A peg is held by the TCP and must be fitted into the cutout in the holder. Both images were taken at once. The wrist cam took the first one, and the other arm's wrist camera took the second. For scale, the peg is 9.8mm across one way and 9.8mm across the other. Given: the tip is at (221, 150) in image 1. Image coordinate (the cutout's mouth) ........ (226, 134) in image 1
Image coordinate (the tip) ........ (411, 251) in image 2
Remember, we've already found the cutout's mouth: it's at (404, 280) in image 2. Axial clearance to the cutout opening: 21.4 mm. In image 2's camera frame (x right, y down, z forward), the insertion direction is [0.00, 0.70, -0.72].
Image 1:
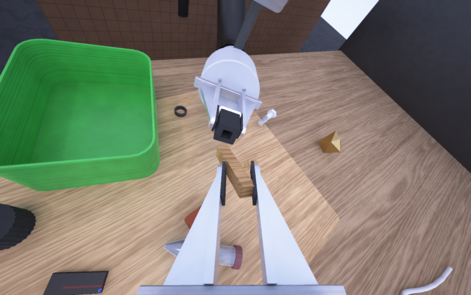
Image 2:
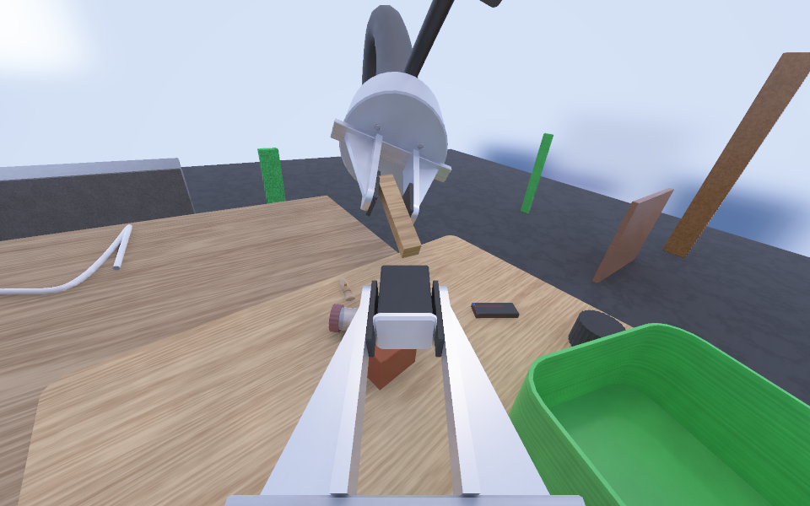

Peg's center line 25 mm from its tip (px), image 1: (232, 167)
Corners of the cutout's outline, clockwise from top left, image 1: (223, 129), (233, 132), (229, 139), (220, 136)
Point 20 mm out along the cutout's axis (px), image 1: (225, 149)
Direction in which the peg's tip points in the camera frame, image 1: [-0.40, -0.53, 0.75]
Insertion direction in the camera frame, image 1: [0.00, -0.71, 0.71]
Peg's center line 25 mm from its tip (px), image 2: (397, 215)
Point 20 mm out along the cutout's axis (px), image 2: (404, 251)
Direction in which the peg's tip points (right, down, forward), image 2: [0.31, 0.84, -0.44]
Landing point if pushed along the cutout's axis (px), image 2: (412, 282)
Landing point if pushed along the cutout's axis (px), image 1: (222, 134)
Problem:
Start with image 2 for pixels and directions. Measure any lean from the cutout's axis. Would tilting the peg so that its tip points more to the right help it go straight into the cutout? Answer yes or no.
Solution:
no
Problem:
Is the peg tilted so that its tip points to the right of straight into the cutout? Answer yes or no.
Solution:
yes
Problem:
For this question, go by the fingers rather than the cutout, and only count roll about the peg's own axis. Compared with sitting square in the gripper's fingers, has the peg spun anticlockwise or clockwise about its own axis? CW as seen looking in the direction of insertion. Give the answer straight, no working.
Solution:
Clockwise
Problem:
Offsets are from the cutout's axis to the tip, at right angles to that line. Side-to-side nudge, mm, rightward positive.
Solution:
-3.5 mm
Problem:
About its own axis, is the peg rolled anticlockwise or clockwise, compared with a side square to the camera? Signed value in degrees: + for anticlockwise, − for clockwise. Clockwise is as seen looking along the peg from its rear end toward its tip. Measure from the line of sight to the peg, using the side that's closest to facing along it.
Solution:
18.4
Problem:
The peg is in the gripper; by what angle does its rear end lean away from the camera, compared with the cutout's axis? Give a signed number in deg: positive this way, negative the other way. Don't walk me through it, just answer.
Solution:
-18.4
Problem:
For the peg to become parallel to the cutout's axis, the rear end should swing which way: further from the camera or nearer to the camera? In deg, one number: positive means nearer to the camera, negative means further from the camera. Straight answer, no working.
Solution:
-18.4
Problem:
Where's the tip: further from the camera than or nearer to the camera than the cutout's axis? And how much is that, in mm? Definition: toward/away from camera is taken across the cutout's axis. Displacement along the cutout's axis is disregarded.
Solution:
1.6 mm further
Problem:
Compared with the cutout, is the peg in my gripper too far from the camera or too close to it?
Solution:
It's too far from the camera.
